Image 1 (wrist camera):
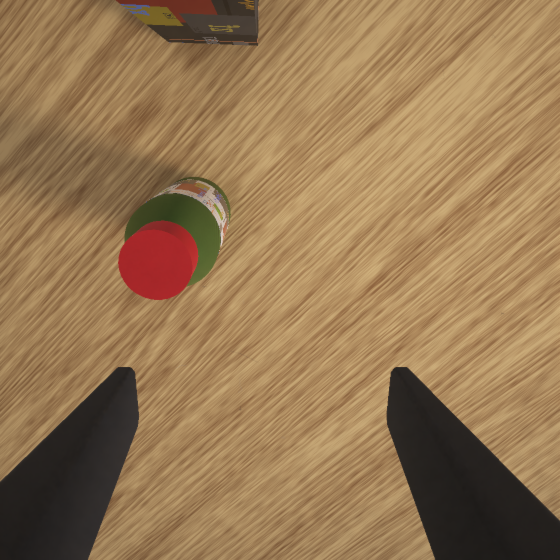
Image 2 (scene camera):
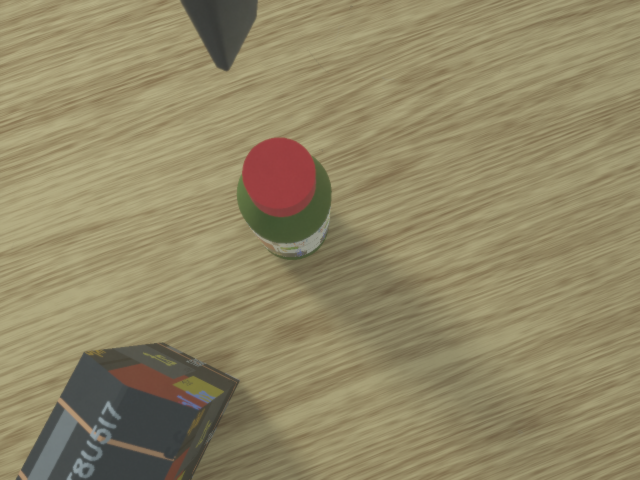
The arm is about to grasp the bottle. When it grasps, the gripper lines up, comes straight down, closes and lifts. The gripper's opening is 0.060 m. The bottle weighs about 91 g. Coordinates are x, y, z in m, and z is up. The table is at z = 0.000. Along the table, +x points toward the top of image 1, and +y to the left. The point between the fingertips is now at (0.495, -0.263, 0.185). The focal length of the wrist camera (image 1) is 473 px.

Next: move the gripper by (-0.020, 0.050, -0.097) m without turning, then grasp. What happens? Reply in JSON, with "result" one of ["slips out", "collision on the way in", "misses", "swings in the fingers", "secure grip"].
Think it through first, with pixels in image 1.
Open fingertips: (84, 314) and (220, 315)
Their height above the table: 0.089 m
Way in: clear.
Between the pads: nothing. They close 0.006 m to the side of it.
Answer: {"result": "misses"}

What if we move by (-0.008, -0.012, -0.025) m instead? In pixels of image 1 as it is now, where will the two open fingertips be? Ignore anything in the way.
(204, 371) and (407, 371)
